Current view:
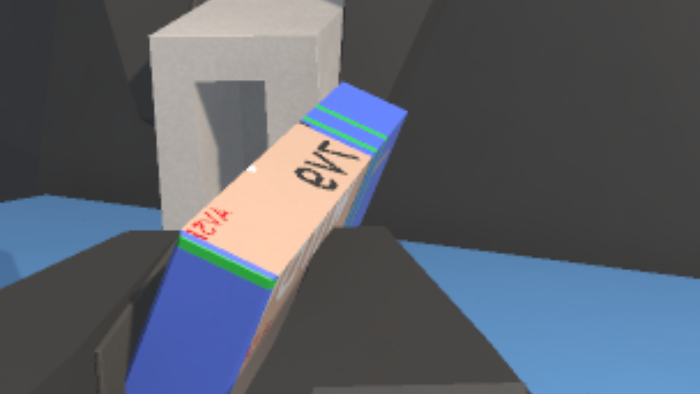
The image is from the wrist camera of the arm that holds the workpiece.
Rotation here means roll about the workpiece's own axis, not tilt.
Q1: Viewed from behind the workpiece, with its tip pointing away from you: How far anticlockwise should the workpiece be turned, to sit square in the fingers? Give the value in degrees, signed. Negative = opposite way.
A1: 24
